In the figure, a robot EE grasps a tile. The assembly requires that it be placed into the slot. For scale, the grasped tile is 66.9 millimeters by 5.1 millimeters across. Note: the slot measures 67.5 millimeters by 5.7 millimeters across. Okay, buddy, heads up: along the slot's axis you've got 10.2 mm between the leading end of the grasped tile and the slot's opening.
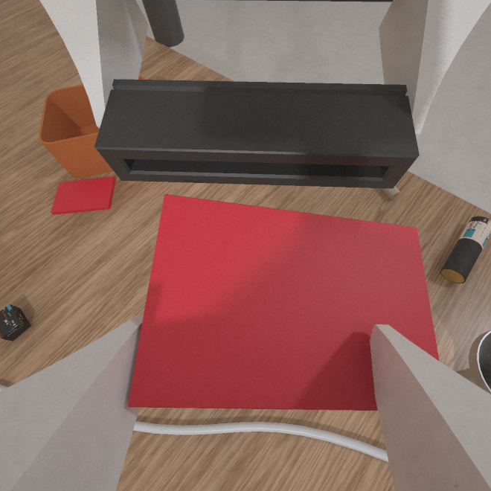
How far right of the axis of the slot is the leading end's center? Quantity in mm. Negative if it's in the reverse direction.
11.2

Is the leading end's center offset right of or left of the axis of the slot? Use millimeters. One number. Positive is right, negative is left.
11.2

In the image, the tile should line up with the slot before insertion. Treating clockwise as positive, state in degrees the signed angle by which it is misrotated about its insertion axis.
+13°

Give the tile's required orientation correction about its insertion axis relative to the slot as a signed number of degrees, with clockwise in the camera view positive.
-13°

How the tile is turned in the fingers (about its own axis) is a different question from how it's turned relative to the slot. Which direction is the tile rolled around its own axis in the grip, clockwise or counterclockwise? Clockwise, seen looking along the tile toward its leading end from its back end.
Clockwise

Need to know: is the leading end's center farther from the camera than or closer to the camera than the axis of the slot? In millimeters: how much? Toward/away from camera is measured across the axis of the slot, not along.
Farther, 5.5 mm

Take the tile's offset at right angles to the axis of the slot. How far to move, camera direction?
5.5 mm toward the camera.
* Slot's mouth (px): (254, 170)
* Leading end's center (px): (296, 215)
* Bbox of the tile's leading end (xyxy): [164, 193, 416, 233]
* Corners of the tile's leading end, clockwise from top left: (164, 193), (416, 227), (404, 233), (165, 203)
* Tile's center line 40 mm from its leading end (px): (298, 386)
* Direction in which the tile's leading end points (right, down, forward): [0.04, -0.93, 0.38]
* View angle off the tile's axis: 65°
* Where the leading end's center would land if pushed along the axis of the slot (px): (296, 181)
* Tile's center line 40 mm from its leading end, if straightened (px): (298, 386)
